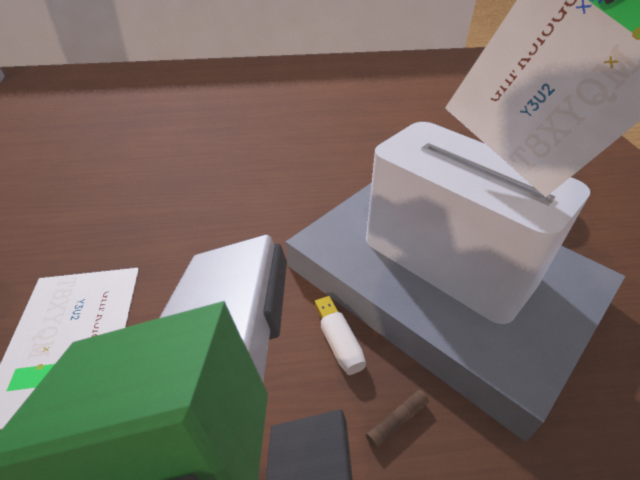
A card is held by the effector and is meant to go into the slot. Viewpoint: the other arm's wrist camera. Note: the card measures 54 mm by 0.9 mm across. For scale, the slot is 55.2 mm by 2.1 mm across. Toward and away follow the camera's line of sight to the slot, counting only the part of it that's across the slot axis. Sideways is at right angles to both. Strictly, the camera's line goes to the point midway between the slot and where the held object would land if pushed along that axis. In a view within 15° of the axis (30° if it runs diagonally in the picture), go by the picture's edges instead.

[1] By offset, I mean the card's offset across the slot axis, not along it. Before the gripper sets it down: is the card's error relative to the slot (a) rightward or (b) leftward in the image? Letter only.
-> a
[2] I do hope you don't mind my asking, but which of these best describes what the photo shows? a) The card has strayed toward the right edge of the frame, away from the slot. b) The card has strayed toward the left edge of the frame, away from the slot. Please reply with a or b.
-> a
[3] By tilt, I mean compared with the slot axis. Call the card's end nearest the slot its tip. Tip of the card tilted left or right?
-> Left
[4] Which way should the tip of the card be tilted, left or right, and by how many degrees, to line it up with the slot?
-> Right, 20 degrees
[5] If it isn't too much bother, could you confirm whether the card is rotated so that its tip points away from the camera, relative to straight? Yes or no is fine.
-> Yes
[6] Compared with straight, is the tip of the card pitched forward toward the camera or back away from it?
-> The tip is pitched back away from the camera.
